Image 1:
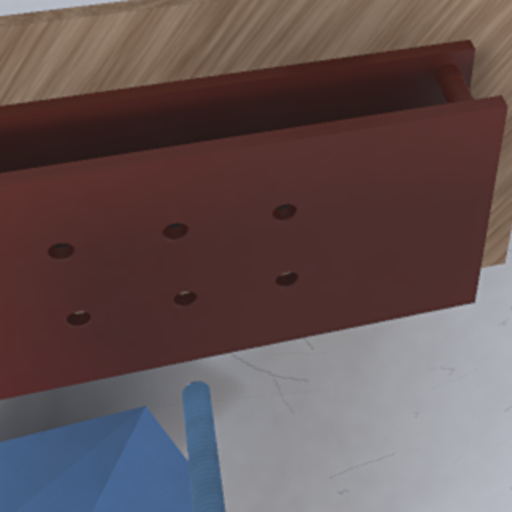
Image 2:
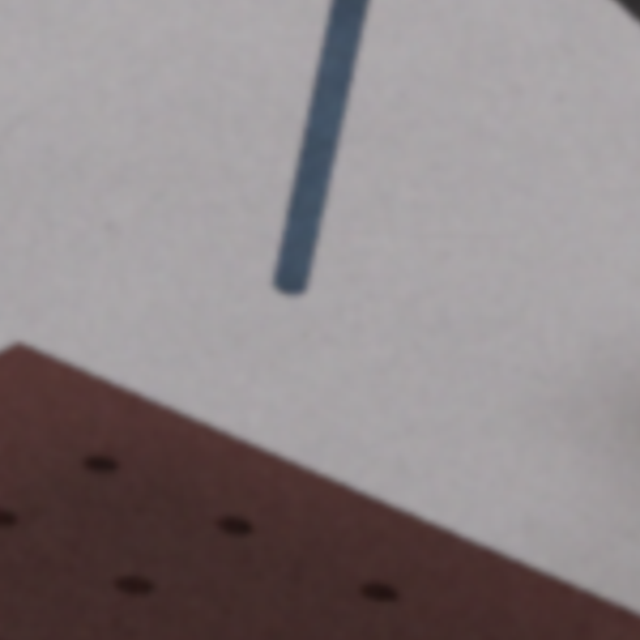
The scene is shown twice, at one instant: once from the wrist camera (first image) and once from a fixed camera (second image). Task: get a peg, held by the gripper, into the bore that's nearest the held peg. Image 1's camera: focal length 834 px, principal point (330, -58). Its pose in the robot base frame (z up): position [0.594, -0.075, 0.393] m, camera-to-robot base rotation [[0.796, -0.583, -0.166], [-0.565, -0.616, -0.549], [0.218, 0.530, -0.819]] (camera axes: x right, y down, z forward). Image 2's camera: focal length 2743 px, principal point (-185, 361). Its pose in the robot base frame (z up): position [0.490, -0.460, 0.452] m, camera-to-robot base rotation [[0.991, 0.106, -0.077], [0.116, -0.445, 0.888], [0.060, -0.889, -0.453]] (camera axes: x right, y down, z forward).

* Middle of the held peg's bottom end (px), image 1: (195, 387)
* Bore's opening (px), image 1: (175, 232)
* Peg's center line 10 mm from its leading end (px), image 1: (202, 453)
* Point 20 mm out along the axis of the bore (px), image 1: (183, 333)
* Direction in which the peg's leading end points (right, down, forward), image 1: [-0.24, -0.48, 0.85]
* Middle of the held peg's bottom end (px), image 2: (288, 291)
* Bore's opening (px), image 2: (235, 524)
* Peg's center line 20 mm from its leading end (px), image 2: (323, 127)
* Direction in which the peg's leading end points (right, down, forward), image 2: [-0.12, 0.90, 0.43]
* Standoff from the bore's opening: 30 mm
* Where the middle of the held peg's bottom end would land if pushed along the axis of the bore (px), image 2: (253, 521)
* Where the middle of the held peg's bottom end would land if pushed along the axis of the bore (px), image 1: (180, 223)
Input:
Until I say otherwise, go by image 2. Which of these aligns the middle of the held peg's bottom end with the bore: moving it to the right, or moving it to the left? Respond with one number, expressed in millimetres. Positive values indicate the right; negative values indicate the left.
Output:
-2
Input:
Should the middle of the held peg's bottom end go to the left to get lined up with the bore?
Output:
Yes
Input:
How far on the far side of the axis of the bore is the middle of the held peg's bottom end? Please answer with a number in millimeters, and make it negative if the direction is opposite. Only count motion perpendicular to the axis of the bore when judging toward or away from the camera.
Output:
1
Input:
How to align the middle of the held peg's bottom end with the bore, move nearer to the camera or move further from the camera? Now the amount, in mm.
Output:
1 mm nearer
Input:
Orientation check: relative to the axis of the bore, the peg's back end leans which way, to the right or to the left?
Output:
Right
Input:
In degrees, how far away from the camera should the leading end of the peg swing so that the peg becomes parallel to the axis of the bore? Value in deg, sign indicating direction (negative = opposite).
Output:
2
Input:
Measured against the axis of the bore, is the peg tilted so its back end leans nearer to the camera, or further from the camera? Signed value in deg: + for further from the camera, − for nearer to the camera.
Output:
2
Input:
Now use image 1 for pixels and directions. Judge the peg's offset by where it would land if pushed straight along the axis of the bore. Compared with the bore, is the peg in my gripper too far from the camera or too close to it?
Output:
It's too close to the camera.
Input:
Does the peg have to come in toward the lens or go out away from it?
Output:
out
